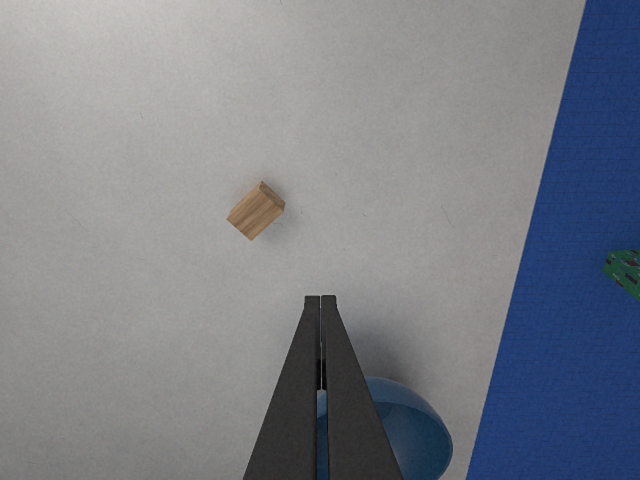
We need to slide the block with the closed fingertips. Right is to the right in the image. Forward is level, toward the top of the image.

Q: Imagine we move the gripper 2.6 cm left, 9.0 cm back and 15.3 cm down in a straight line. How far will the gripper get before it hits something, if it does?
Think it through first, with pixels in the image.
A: Path of the gripper's tip: [320, 308] to [287, 285]
Height above the table: 17.6 cm to 2.2 cm
Nothing is in the way.
Answer: All the way
